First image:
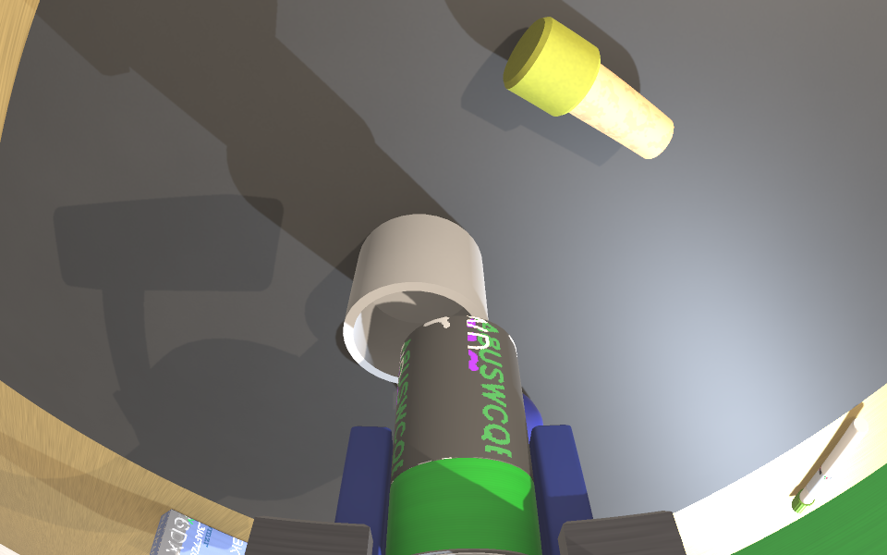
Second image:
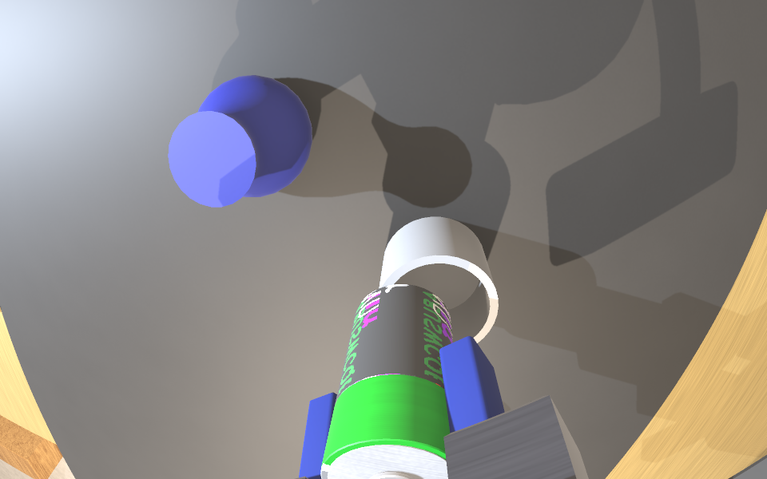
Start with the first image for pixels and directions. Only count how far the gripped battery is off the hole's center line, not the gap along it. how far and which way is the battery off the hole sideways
9.6 mm right

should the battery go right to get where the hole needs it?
no

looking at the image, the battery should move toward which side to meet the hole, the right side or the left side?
the left side

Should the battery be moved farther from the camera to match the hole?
No

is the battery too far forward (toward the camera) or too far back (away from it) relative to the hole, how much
too far back, 2.2 mm

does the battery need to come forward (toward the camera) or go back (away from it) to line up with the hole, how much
forward, 2.2 mm
